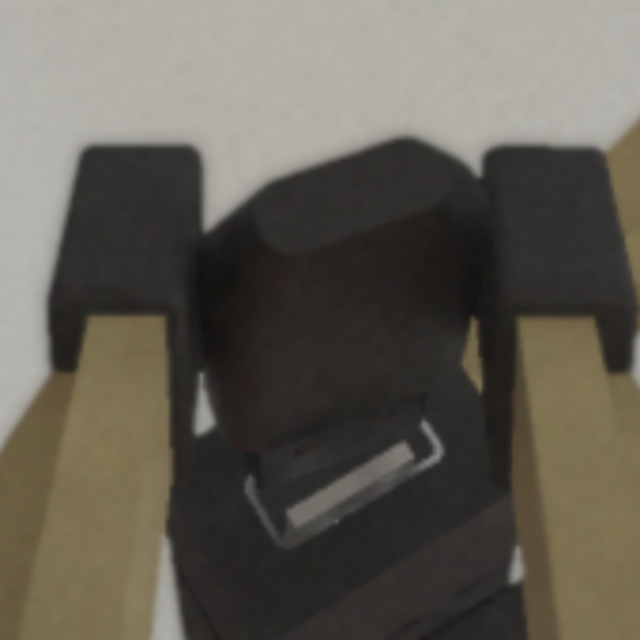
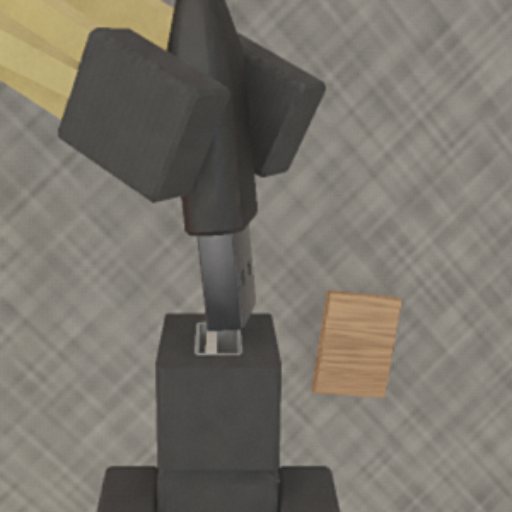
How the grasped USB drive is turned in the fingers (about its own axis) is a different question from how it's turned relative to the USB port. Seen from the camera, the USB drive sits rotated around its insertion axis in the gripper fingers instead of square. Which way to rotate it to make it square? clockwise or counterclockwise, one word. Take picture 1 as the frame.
clockwise
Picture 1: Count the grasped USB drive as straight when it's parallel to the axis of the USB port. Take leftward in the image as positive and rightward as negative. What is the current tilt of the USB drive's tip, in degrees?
2°
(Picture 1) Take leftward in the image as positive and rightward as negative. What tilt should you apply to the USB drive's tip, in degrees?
-2°
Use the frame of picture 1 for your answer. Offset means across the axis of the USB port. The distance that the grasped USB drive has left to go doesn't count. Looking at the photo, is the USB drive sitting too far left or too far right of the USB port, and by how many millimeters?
Too far left, 1.1 mm
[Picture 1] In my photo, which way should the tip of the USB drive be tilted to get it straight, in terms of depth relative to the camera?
Toward the camera
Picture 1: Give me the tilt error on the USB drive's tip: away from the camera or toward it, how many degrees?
Away from the camera, 6°
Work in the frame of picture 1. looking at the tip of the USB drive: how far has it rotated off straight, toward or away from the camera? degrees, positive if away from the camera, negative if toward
+6°
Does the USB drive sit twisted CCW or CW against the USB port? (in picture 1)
It sits twisted 10° CW.
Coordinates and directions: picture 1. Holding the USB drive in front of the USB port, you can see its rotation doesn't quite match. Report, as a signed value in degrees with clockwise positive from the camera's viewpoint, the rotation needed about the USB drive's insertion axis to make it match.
-10 degrees
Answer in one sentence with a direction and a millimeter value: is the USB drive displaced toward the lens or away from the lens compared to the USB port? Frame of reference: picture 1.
It is displaced 1.5 mm away from the lens.
